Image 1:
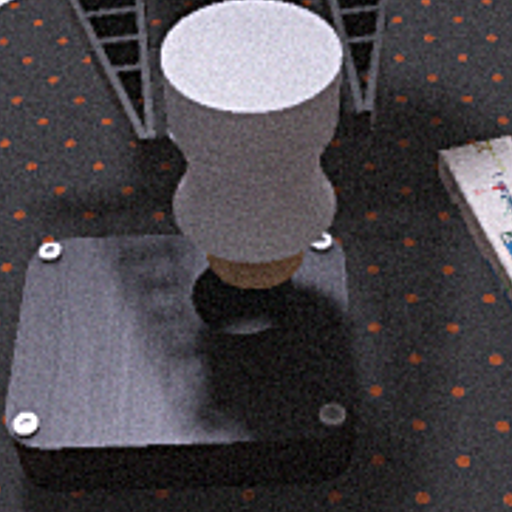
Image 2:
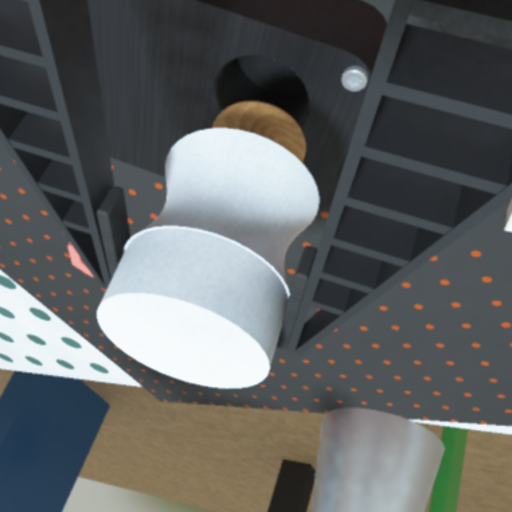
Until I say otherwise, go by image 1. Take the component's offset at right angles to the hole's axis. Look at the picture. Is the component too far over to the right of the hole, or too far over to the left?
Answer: right
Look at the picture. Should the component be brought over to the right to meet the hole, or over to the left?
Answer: left
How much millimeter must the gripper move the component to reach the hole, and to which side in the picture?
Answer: 4 mm to the left
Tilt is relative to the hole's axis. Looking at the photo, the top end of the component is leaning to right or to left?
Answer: right
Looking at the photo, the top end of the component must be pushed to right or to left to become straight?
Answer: left
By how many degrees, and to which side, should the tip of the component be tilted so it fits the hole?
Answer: 2° to the right
